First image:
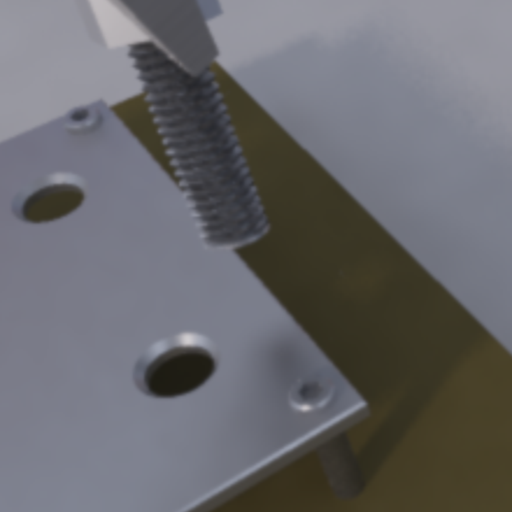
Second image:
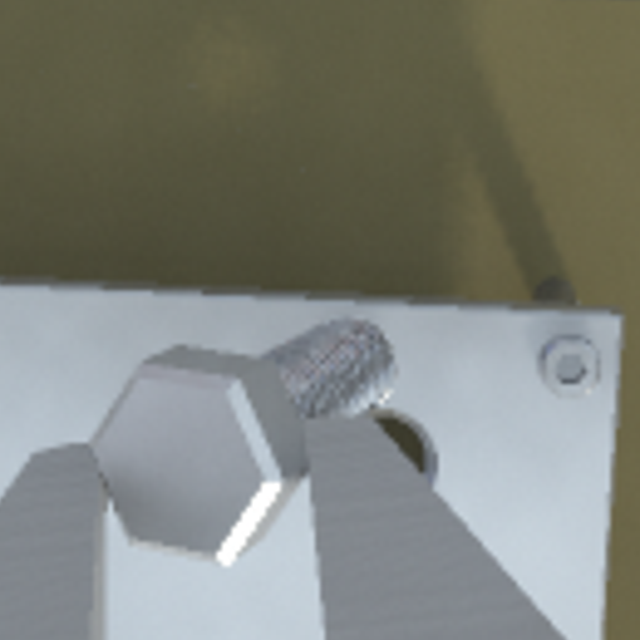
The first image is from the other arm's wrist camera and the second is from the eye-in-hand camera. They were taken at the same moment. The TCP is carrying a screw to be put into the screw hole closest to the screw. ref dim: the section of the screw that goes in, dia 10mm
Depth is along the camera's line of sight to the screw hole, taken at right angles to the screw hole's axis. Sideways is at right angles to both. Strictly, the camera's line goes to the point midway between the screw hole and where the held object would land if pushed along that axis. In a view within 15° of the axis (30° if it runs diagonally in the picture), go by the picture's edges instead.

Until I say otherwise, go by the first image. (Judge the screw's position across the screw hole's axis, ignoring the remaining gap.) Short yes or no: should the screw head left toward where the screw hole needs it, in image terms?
Yes
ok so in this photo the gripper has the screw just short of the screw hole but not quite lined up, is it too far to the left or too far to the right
too far to the right
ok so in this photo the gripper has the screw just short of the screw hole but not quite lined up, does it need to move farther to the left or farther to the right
farther to the left
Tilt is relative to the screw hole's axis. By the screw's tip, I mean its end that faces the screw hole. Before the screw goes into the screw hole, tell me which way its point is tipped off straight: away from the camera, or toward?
Toward
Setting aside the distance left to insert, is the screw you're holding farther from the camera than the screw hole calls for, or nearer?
Farther
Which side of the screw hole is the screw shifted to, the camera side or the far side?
The far side, 6 mm.
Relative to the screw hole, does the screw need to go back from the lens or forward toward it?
Forward toward the lens, 6 mm.
